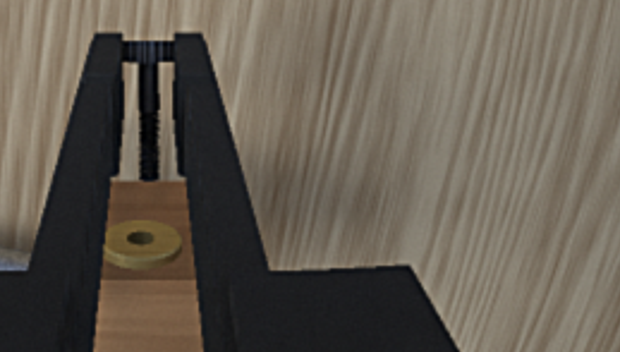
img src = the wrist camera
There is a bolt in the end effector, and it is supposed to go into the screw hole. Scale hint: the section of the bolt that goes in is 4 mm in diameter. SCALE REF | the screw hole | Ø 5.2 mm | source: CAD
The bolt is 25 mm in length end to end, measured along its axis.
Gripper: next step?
Swing the bolt's tail end 14° closer to the camera, pivoting on its tip. Shift the bolt 2 mm left and 3 mm closer to the camera. Then push it straight in.
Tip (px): [149, 179]
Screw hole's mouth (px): [141, 238]
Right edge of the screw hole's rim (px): [155, 238]
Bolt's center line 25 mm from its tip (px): [148, 41]
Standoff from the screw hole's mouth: 10 mm
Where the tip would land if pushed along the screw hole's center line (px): [149, 230]
